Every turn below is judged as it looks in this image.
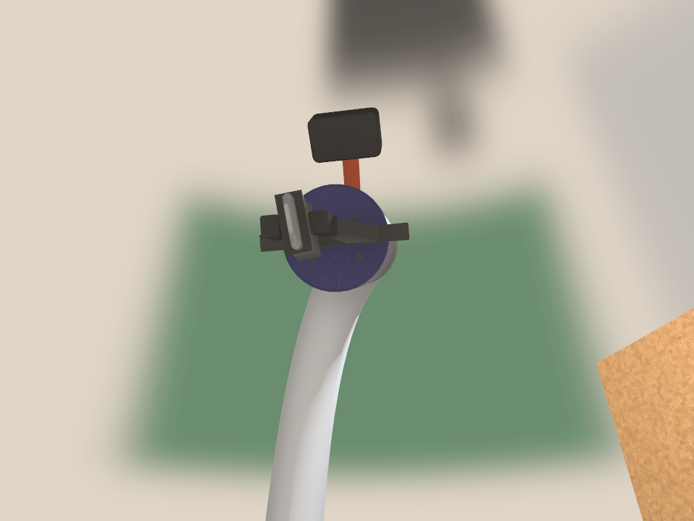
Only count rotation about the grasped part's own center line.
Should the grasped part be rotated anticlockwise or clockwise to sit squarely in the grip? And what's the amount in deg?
Clockwise, 7.0°
